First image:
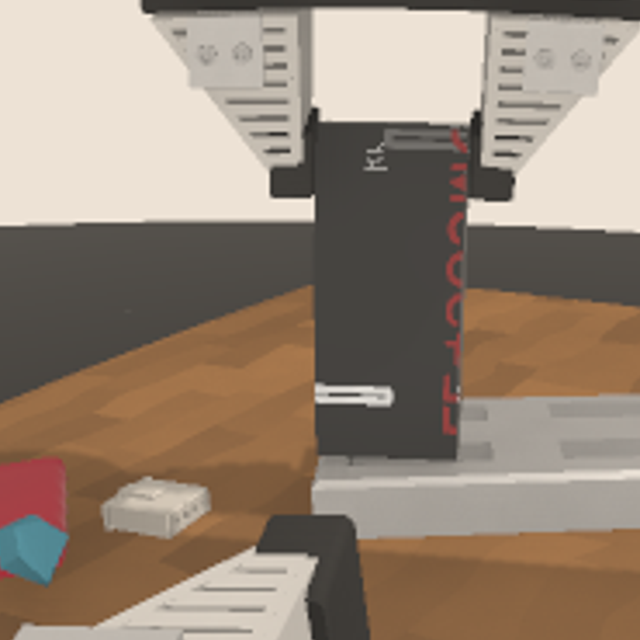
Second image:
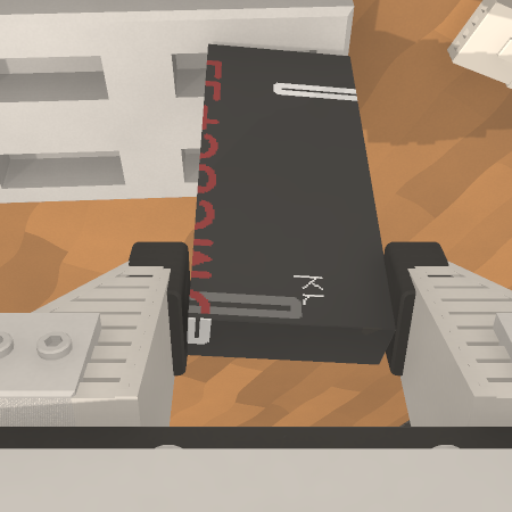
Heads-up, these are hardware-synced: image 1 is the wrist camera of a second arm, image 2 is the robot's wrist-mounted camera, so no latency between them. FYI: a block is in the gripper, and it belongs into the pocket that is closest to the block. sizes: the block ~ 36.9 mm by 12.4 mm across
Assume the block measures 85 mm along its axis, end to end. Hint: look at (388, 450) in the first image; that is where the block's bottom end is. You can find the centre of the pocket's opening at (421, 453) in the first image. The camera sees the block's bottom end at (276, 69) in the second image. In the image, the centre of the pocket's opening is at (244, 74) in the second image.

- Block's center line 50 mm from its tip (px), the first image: (390, 262)
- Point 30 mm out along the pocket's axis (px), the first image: (417, 344)
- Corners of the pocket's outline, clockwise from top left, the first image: (351, 447), (491, 442), (493, 460), (348, 465)
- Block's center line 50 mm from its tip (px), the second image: (282, 205)
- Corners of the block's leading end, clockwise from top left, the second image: (208, 43), (349, 55), (340, 94), (205, 83)
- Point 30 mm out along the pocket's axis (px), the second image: (249, 146)
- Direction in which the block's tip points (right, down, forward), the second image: [0.00, -0.76, 0.65]
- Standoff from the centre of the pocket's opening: 2.3 mm
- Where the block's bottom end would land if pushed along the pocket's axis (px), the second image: (275, 65)
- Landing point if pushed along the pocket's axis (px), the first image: (389, 458)

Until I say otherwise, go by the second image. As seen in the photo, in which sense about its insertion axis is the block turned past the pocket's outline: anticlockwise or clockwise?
clockwise

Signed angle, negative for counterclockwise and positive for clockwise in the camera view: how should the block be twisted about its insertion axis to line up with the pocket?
-6°

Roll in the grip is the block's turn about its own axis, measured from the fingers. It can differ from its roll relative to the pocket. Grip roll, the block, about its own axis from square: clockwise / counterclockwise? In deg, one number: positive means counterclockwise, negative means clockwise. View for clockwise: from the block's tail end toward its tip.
-6

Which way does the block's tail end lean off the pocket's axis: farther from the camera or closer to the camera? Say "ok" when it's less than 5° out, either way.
ok

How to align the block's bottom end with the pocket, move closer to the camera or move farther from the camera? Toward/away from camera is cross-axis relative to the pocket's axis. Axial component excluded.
Farther

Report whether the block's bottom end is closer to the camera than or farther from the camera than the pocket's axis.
Closer
